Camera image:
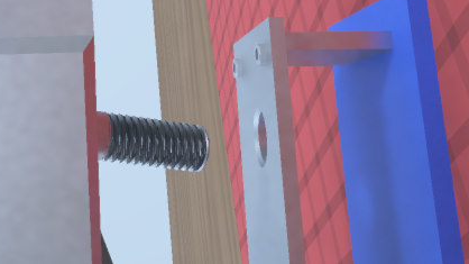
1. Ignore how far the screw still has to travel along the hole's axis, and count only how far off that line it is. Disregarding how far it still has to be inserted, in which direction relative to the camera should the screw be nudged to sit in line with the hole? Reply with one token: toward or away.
away
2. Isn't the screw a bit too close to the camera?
Yes
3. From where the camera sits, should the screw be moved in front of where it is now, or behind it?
behind
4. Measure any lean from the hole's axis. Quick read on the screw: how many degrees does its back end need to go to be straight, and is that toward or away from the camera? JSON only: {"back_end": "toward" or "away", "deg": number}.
{"back_end": "away", "deg": 19}
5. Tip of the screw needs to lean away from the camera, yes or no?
No
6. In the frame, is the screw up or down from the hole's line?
It's down from the line in the frame.
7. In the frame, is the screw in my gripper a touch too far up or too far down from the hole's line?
down
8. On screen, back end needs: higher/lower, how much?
Lower, 7°
